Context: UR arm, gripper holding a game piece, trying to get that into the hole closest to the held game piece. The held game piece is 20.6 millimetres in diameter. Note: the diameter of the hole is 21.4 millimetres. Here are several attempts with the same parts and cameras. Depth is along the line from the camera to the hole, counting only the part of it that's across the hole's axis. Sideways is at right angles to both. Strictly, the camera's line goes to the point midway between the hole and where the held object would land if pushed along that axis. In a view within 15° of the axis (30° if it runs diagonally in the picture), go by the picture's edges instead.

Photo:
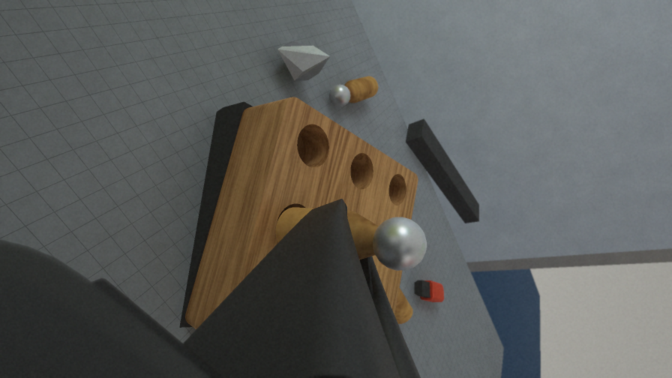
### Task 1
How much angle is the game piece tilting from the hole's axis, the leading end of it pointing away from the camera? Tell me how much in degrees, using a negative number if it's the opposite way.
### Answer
-0.2

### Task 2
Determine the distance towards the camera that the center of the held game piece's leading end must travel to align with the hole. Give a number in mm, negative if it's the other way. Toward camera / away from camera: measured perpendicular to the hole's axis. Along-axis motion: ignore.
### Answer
-1.1

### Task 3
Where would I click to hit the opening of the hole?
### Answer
[294, 226]

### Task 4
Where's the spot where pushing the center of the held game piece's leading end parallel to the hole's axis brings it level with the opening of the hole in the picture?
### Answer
[292, 229]

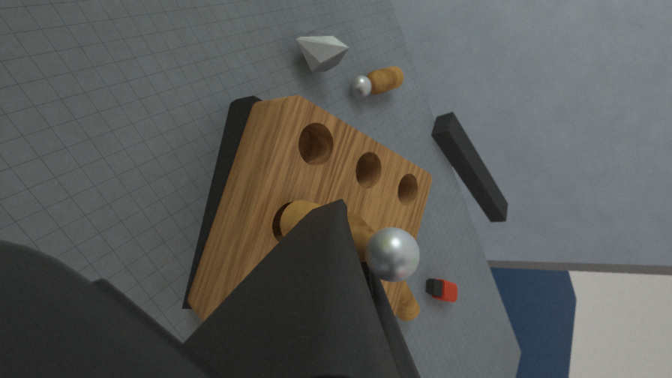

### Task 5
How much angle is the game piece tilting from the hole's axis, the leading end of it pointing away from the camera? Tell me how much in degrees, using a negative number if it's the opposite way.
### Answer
0.0

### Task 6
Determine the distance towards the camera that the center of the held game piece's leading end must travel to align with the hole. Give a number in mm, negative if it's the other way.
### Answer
+0.9

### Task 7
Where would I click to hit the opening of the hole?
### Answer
[292, 223]

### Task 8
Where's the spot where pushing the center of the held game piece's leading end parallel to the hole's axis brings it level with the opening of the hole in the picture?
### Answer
[295, 220]

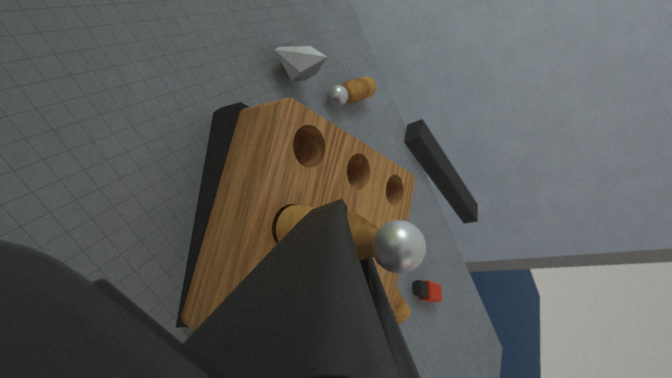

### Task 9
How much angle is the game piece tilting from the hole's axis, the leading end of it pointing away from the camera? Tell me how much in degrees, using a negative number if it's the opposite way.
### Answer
0.0

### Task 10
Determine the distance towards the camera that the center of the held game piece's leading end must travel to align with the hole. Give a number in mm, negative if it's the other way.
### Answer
0.0

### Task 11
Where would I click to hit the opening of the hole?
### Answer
[290, 226]

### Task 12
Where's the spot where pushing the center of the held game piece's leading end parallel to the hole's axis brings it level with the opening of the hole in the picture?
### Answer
[290, 226]

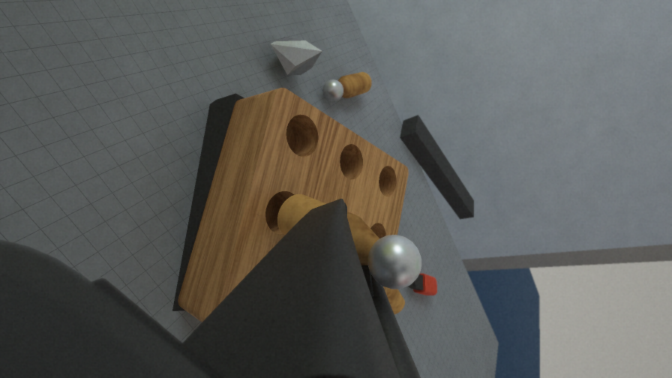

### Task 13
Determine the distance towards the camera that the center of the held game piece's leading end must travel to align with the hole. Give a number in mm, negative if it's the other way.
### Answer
+0.2

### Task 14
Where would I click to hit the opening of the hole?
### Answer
[284, 212]

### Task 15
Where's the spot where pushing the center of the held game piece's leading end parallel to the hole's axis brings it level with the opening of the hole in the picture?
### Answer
[284, 213]

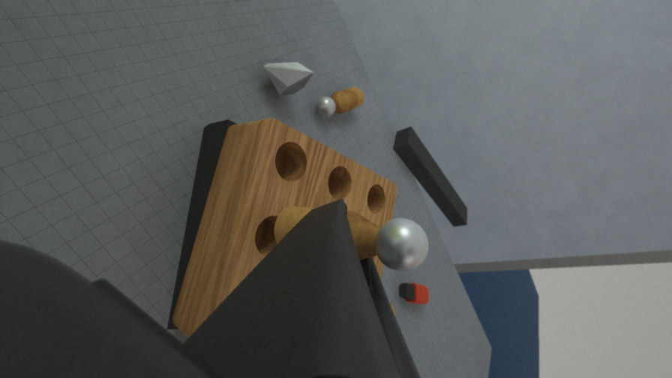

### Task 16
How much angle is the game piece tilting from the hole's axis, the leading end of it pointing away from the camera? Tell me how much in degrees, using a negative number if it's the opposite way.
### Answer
-2.7

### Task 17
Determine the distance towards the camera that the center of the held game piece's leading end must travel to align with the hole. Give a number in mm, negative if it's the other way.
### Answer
-5.1

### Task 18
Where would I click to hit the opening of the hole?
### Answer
[273, 236]

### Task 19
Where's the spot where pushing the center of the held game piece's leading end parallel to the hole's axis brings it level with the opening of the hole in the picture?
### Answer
[267, 223]

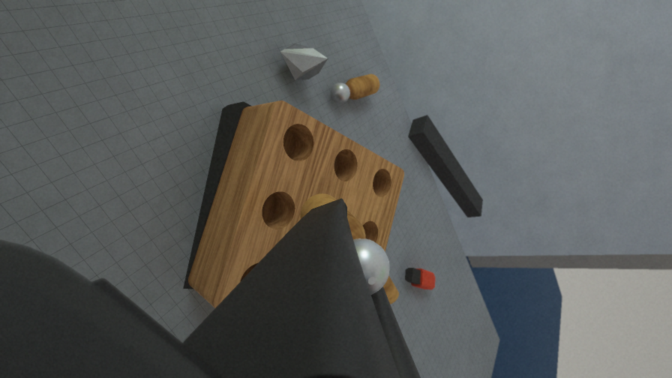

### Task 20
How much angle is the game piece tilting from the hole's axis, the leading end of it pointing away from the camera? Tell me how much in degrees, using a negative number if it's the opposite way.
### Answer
+22.8

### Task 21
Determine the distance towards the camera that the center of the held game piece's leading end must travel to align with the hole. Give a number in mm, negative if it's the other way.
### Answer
+3.3

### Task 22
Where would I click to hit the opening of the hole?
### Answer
[279, 210]

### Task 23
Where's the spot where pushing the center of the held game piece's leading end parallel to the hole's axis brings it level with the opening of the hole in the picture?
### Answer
[285, 205]
